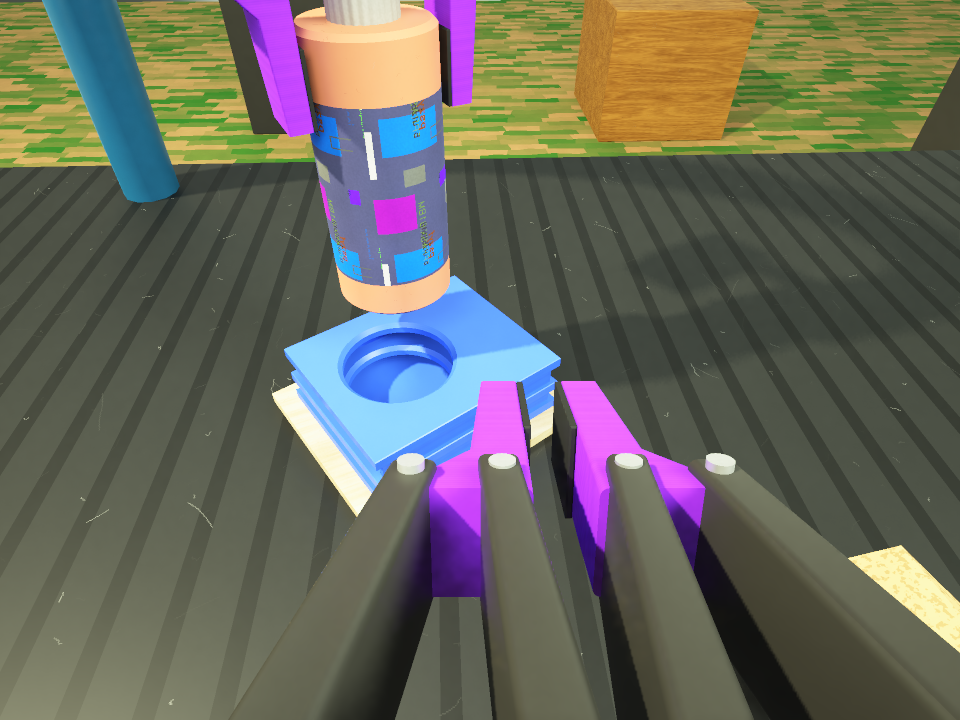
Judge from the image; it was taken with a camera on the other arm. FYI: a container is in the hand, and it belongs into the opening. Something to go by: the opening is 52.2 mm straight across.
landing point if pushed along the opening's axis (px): (401, 332)
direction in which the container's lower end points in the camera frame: [0.00, 0.74, 0.68]

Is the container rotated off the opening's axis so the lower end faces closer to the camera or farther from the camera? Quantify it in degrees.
1° closer
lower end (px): (396, 284)
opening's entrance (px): (397, 359)
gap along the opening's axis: 29 mm

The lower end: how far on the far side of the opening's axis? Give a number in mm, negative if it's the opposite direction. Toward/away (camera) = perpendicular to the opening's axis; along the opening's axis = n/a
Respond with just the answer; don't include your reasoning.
20

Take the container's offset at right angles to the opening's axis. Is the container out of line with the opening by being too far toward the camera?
No

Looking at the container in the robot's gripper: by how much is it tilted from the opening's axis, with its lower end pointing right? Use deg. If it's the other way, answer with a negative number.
0

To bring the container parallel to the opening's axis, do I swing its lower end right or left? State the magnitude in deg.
0°

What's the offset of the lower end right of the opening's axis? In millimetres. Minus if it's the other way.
3

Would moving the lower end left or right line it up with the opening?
left
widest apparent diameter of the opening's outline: 111 px
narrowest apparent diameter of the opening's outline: 74 px
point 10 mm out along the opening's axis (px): (395, 343)
